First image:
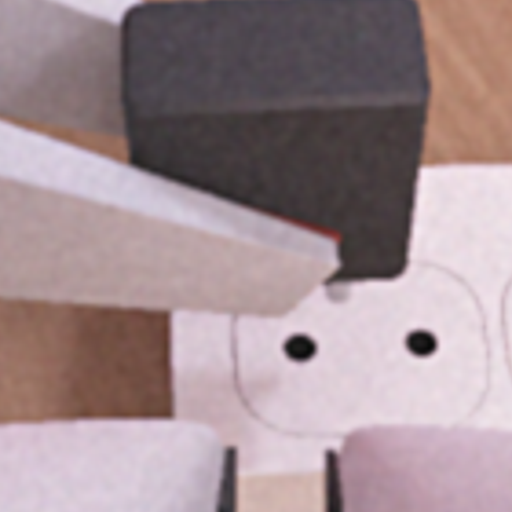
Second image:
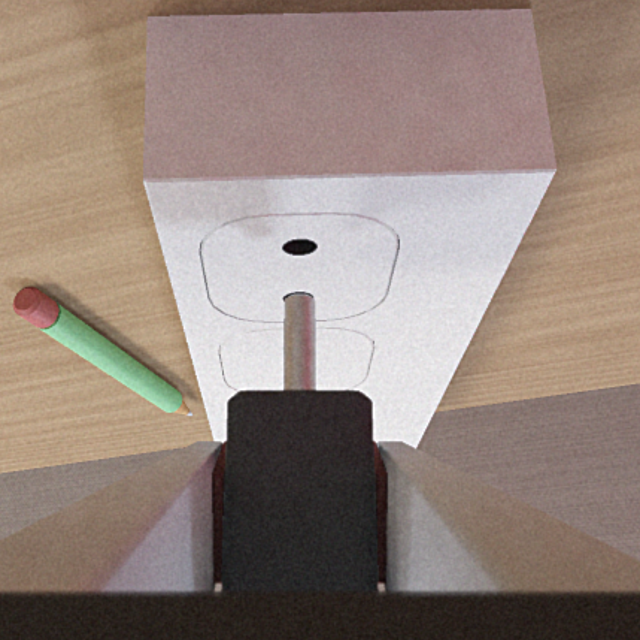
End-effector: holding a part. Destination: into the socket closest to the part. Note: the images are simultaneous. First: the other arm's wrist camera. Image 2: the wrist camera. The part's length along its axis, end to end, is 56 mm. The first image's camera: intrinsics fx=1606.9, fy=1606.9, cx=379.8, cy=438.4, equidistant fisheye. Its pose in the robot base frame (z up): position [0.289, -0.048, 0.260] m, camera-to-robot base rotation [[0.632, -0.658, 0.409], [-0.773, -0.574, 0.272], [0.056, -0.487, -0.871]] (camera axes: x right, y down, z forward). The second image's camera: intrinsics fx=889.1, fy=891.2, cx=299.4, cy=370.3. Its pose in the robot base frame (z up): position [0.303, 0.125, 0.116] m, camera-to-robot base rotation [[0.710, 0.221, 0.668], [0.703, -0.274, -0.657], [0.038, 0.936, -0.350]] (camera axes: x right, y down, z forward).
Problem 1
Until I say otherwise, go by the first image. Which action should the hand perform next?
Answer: Tilt the part's tail end 2 deg away from the viewer, pivoting on its leading end. Shift the part 14 mm to the right and 2 mm away from the viewer. Then push it straight in.
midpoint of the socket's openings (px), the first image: (361, 345)
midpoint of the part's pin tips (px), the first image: (273, 296)
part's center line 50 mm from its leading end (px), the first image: (273, 79)
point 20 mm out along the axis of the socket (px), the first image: (367, 271)
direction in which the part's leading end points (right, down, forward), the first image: [-0.05, 0.45, 0.89]
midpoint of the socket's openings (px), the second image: (299, 274)
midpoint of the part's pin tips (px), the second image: (299, 326)
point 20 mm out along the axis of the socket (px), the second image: (303, 386)
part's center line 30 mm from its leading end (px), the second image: (299, 528)
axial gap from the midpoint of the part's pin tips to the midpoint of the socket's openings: 15 mm
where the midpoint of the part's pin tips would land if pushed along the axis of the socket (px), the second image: (296, 234)
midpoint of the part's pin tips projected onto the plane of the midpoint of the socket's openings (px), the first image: (274, 352)
